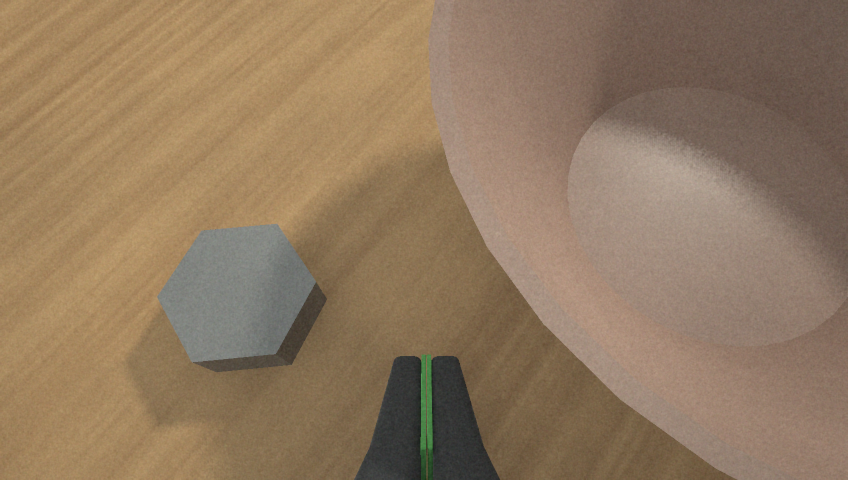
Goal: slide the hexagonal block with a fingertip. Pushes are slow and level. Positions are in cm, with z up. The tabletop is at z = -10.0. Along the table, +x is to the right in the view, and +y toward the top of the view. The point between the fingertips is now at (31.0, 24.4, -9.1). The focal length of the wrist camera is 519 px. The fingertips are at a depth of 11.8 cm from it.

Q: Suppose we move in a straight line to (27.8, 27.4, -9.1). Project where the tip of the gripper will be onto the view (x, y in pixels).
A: (301, 256)

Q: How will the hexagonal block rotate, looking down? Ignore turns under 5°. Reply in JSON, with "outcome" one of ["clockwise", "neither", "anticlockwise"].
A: {"outcome": "anticlockwise"}

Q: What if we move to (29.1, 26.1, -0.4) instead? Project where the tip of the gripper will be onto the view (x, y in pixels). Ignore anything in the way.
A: (210, 41)

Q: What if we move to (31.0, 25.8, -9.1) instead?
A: (426, 321)

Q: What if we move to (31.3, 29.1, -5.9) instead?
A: (442, 126)

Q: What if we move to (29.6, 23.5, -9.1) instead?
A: (367, 422)

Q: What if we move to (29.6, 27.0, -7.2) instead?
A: (362, 244)

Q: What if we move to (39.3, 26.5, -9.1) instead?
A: (771, 292)
